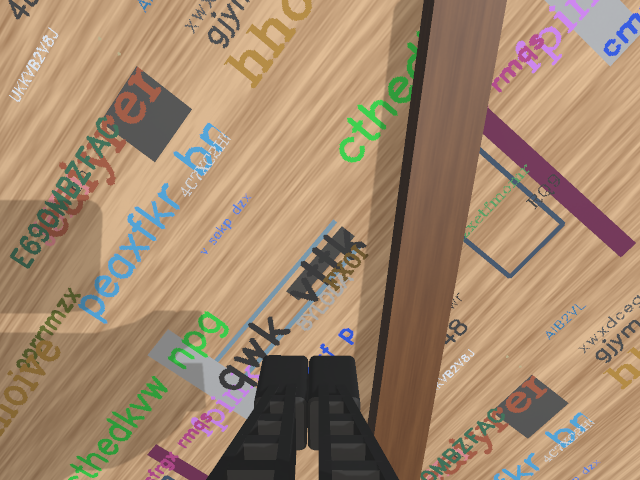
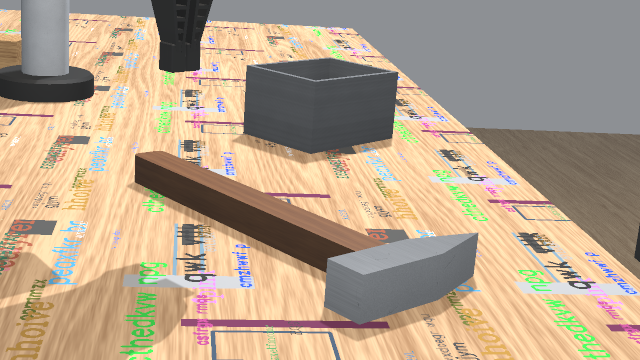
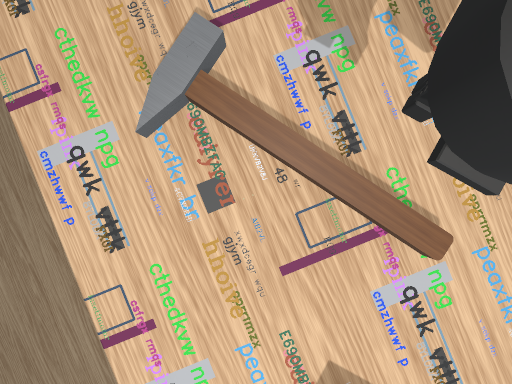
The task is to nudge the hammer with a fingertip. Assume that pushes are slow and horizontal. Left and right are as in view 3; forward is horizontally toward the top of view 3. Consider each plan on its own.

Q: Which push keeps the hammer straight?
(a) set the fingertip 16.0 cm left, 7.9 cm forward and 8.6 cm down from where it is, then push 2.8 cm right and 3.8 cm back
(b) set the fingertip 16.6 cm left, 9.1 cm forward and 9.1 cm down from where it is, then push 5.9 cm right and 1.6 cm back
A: (a)

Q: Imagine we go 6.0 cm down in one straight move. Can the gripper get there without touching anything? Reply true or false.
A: true

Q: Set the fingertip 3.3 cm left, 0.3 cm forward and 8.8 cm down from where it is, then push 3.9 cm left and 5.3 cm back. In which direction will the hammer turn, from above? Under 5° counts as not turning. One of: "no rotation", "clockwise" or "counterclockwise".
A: clockwise

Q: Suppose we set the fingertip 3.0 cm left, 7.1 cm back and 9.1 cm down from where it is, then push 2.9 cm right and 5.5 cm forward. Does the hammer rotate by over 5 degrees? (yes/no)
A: yes

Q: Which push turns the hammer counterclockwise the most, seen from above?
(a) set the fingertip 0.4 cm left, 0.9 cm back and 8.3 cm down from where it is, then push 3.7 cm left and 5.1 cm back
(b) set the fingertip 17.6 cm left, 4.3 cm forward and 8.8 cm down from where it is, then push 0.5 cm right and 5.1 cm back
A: (b)

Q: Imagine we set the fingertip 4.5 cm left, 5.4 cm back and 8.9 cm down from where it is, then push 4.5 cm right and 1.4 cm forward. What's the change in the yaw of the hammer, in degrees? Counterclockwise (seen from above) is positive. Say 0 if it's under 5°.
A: 11

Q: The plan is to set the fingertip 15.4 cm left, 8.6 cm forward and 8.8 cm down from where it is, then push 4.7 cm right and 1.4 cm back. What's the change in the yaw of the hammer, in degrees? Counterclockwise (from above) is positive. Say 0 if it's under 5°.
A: -32

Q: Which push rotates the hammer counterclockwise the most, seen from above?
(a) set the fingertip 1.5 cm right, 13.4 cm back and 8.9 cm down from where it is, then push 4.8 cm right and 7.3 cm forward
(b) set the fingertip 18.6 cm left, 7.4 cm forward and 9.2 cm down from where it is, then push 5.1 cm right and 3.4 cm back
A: (a)
